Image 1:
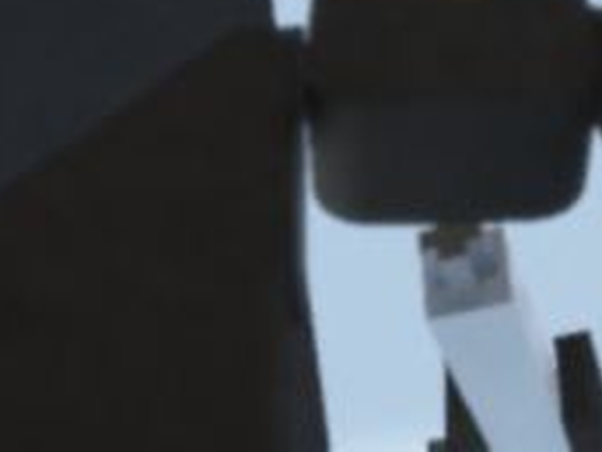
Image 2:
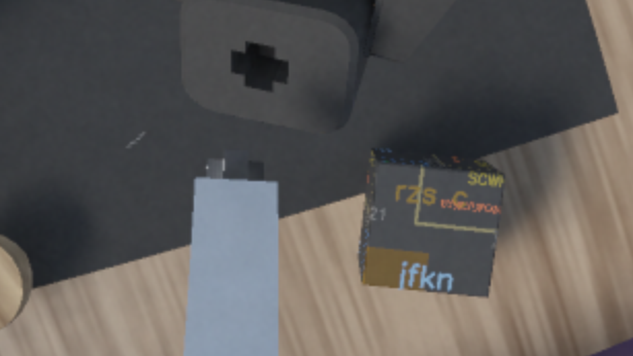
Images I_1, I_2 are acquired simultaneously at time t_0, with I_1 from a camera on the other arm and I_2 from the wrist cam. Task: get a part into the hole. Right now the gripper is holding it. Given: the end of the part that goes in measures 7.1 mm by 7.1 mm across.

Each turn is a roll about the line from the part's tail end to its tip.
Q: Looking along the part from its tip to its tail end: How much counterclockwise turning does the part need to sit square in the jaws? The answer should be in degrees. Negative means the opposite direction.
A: -3

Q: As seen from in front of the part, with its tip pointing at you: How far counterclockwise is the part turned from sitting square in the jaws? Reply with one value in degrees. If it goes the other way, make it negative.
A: 3
